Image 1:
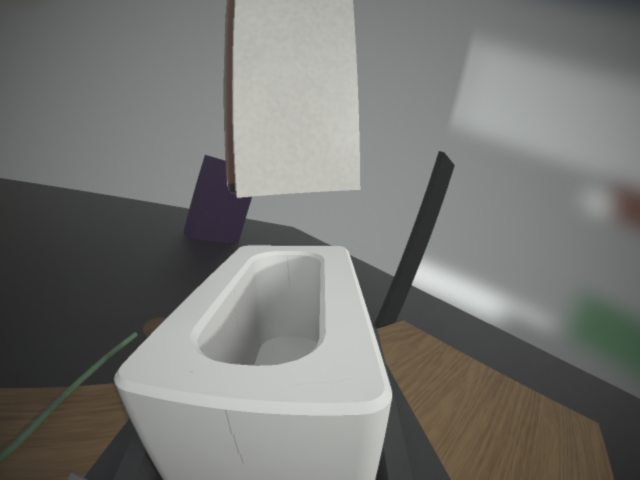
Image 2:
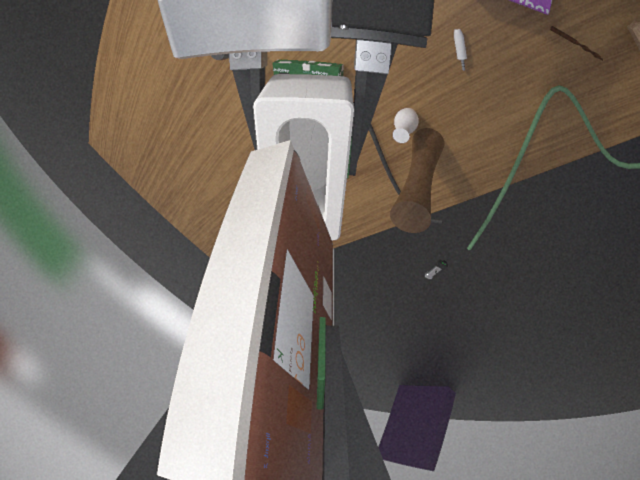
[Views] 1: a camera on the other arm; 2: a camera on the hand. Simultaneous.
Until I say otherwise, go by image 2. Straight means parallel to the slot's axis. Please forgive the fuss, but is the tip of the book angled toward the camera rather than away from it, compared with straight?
No

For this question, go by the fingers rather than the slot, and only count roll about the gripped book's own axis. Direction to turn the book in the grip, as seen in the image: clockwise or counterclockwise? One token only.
clockwise

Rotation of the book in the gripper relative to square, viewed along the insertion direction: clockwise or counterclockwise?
Counterclockwise

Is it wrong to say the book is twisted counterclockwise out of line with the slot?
No

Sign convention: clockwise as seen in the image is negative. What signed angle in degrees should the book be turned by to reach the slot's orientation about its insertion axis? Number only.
-18

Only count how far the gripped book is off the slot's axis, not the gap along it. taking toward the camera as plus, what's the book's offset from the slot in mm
+6 mm

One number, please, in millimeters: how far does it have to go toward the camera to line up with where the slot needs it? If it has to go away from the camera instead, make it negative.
-6 mm

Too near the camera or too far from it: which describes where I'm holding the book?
Too near the camera.
